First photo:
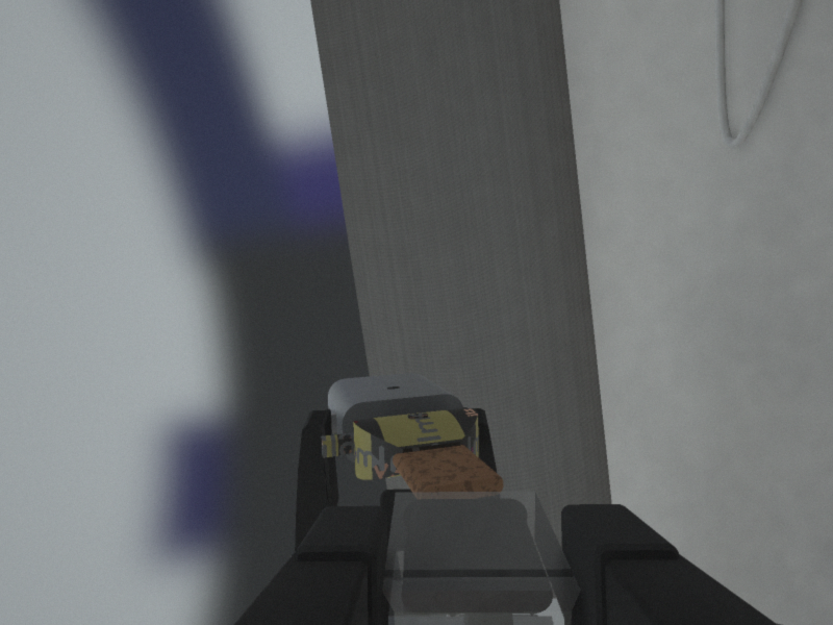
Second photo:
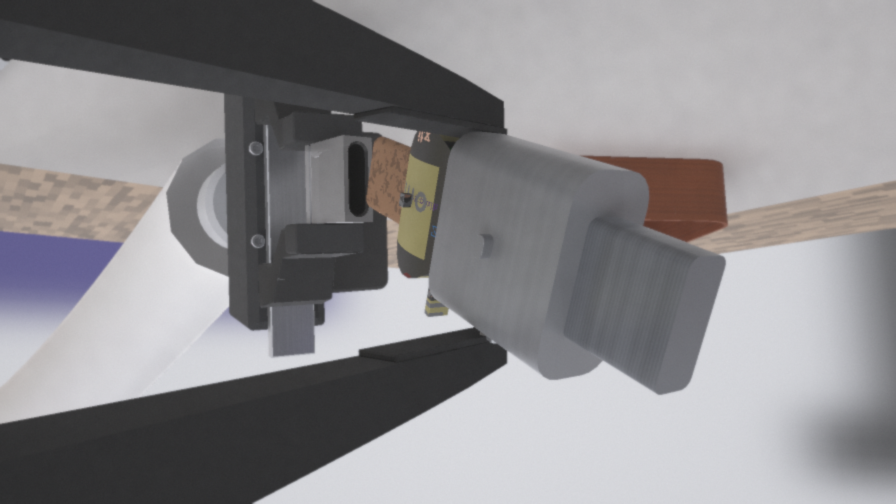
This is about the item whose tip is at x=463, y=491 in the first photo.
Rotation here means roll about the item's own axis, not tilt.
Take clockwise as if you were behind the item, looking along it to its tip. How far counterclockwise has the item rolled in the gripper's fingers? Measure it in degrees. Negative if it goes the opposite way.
0
